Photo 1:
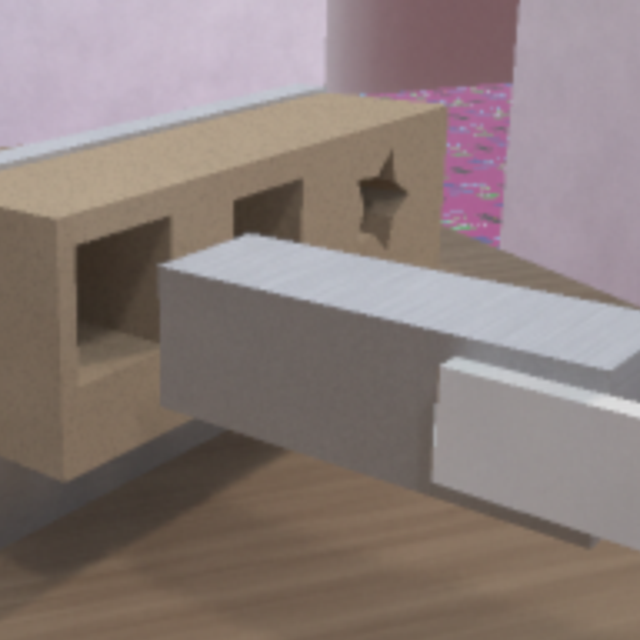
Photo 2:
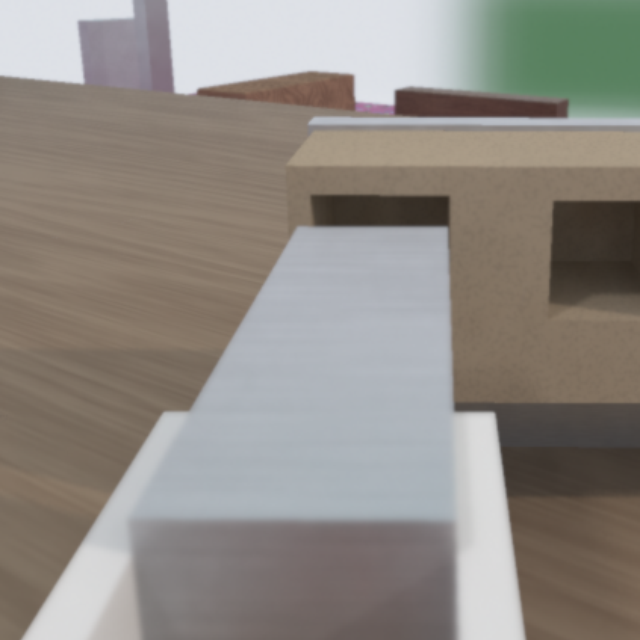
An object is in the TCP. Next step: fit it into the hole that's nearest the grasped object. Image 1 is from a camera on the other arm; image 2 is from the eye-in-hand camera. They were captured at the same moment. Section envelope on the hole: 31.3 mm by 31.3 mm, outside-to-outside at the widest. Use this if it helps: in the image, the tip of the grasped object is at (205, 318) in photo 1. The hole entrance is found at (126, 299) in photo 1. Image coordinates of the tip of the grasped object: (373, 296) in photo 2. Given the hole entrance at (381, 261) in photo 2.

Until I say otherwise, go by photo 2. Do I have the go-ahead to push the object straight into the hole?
Yes. It's lined up and straight, so guide it straight in.
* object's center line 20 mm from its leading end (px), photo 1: (287, 339)
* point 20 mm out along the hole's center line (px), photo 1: (199, 318)
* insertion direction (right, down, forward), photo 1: [-0.71, -0.19, 0.68]
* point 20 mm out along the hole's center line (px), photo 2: (374, 295)
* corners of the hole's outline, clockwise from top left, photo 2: (310, 194), (450, 195), (449, 324), (315, 323)
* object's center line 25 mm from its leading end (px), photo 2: (361, 354)
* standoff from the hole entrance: 21.6 mm
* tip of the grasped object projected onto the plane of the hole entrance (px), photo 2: (381, 259)
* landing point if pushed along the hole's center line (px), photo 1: (126, 297)

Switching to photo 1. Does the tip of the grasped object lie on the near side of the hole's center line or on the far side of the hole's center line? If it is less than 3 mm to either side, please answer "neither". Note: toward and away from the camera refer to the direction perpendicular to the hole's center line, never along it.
neither
